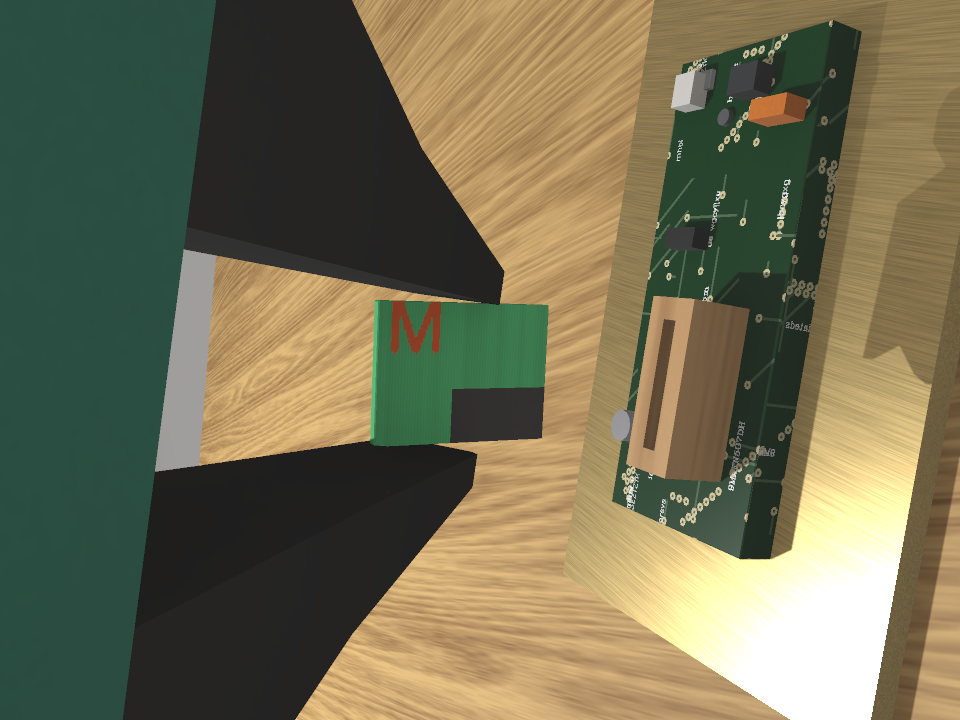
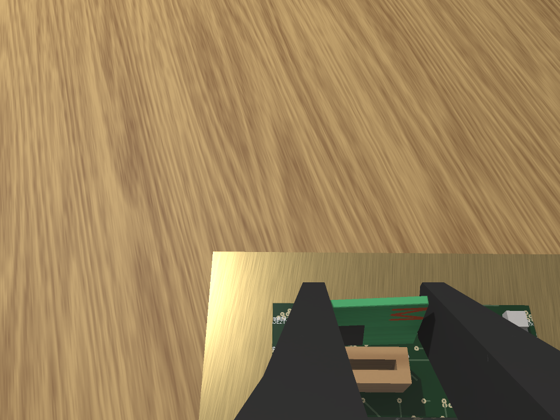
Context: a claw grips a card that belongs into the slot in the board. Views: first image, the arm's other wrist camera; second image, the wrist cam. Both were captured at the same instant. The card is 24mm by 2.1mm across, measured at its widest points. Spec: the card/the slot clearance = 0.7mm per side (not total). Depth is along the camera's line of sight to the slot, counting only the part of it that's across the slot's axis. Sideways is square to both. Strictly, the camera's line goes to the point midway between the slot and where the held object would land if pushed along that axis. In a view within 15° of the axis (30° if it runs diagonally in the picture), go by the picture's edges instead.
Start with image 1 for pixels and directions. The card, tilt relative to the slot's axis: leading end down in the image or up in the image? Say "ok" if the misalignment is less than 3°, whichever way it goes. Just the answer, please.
Up
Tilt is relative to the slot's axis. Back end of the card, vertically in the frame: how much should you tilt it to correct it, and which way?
7°, up
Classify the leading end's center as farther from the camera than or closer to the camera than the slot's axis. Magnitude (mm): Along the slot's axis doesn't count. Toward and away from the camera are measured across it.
0 mm
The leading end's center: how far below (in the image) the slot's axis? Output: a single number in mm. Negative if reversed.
0
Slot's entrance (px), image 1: [659, 384]
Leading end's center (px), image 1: [542, 371]
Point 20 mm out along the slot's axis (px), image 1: [572, 374]
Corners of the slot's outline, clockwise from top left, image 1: [663, 319], [675, 320], [654, 451], [642, 447]
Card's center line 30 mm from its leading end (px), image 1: [385, 373]
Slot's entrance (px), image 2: [359, 364]
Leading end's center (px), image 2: [371, 341]
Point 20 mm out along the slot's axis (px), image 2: [368, 347]
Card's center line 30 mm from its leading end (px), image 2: [377, 304]
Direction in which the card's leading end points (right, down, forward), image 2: [0.11, 0.52, 0.85]
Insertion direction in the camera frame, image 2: [0.00, 0.52, 0.85]
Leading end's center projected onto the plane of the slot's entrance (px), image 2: [358, 365]
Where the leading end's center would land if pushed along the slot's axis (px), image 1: [659, 385]
